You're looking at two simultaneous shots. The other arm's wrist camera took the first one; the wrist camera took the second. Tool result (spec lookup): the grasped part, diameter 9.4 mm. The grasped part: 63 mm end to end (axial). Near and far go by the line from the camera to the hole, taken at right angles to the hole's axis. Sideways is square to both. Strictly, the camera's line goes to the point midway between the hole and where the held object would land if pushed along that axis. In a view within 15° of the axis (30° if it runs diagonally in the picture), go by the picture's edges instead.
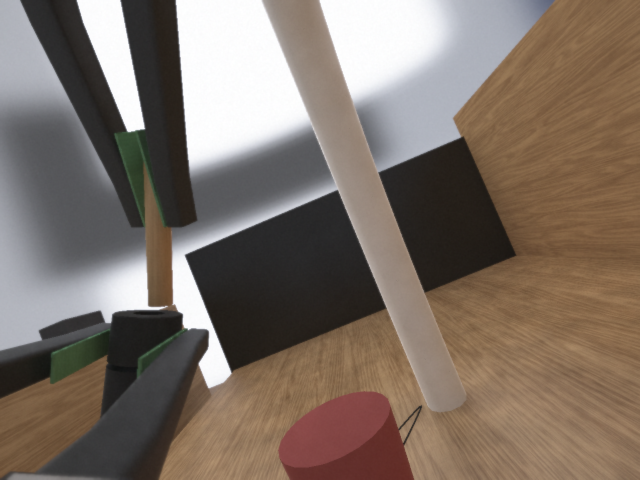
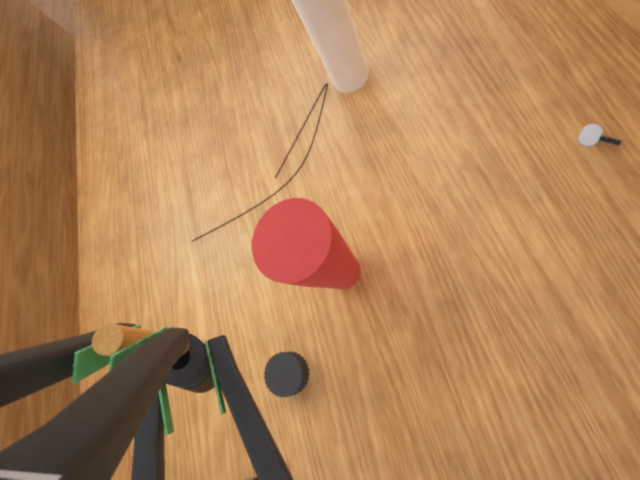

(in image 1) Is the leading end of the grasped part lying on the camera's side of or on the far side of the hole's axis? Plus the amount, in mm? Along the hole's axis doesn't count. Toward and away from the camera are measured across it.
Far side, 3.6 mm

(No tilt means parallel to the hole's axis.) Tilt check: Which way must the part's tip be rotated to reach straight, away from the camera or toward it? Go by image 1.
The tip must be rotated 7° toward the camera.

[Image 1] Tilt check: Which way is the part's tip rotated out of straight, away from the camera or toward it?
The tip is rotated 7° away from the camera.

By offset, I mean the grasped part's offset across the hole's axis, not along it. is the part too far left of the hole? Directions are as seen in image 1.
no

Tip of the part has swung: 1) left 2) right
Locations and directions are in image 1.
2

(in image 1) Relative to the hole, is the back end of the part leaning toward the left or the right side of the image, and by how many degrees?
Toward the left side, 7 degrees
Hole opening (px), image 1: (149, 313)
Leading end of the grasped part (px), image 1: (160, 304)
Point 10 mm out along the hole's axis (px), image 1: (152, 286)
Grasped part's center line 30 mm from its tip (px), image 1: (158, 229)
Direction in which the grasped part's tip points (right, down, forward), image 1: [0.00, 1.00, 0.06]
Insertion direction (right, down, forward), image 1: [-0.06, 0.99, -0.10]
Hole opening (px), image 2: (178, 357)
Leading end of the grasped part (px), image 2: (179, 345)
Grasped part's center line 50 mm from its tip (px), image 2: (128, 341)
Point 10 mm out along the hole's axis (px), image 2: (171, 354)
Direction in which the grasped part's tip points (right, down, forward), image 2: [-0.03, 0.32, 0.95]
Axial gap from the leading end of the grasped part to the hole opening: 2.9 mm
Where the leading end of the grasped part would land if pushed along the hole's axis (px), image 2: (181, 346)
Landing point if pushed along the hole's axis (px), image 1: (160, 312)

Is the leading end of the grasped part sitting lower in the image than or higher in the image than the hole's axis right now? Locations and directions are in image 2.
Higher
